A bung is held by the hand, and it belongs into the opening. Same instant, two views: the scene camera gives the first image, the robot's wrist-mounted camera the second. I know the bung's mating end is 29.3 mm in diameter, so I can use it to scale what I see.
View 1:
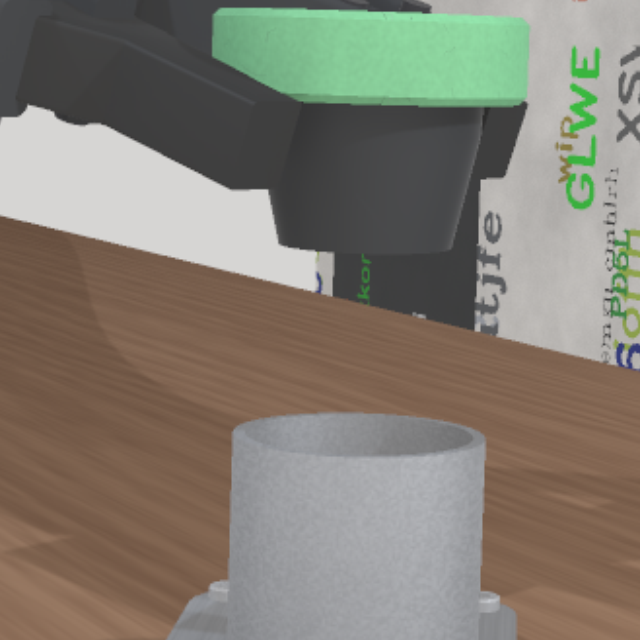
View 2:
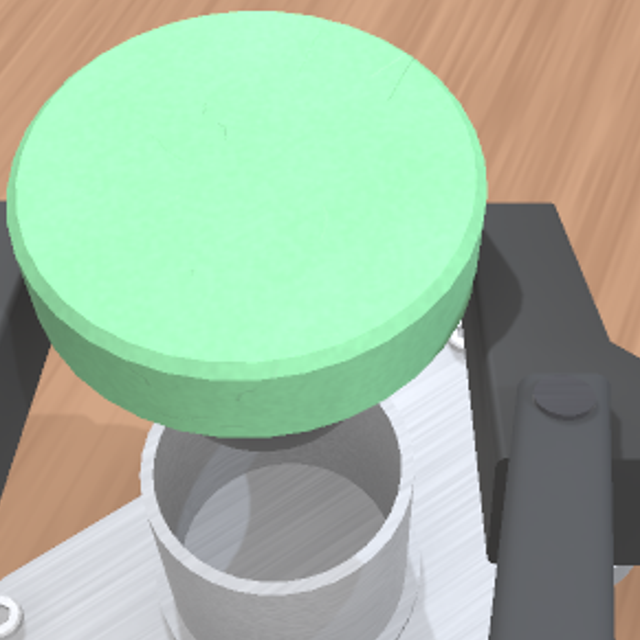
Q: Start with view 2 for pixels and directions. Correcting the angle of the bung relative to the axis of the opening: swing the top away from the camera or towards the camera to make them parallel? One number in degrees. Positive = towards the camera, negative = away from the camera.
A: 0
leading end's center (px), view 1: (365, 245)
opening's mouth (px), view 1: (359, 434)
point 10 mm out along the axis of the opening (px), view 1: (361, 358)
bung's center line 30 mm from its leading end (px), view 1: (372, 14)
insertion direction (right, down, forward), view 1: [-0.04, 1.00, 0.07]
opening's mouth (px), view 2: (277, 464)
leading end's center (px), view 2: (266, 356)
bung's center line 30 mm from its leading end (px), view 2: (247, 170)
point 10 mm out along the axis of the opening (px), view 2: (273, 424)
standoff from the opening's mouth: 24.8 mm
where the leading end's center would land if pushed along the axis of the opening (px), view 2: (278, 464)
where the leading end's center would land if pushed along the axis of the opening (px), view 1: (358, 434)
